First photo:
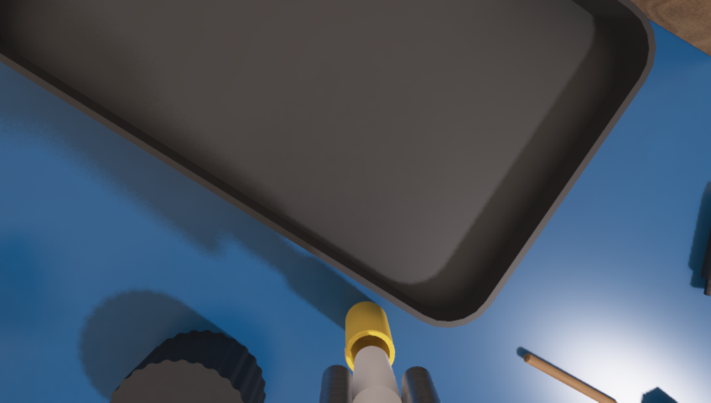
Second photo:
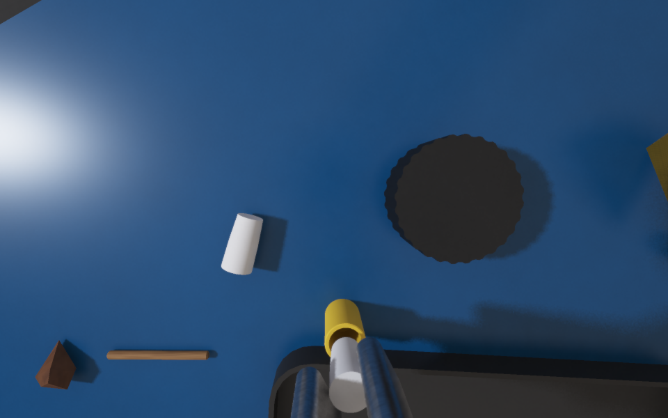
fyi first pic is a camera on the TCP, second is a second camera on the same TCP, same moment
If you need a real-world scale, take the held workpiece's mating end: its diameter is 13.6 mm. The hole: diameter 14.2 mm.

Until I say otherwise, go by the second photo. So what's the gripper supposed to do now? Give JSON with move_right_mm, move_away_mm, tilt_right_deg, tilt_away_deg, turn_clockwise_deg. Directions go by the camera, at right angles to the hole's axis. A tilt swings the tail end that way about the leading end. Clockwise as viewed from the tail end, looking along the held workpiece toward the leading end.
{"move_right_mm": 0.2, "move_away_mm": -0.1, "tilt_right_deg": 0, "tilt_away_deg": 0, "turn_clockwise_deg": 0}
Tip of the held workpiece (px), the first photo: (371, 362)
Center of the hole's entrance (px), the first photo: (370, 354)
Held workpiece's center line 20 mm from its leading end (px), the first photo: (375, 398)
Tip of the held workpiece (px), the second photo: (346, 351)
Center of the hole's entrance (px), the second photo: (345, 343)
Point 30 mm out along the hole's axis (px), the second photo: (351, 389)
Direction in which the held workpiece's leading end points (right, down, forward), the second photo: [-0.02, -0.11, 0.99]
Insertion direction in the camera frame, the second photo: [-0.02, -0.11, 0.99]
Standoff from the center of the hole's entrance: 6 mm
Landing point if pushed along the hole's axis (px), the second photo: (345, 344)
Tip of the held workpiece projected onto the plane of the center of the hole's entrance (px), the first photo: (370, 354)
